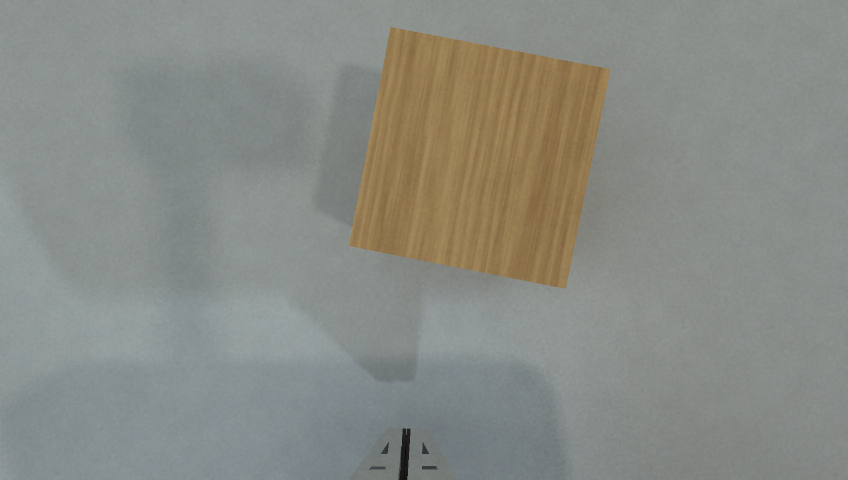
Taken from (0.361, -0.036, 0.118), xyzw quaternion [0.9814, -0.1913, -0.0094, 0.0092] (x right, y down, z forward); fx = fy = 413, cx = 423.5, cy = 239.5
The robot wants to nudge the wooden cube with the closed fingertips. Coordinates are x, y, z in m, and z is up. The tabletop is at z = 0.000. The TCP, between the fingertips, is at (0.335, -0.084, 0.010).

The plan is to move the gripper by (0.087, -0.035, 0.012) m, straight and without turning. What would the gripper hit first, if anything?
Nothing

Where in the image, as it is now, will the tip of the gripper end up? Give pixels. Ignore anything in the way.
(810, 463)

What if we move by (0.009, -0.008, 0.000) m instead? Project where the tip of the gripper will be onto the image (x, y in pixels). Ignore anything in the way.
(451, 451)
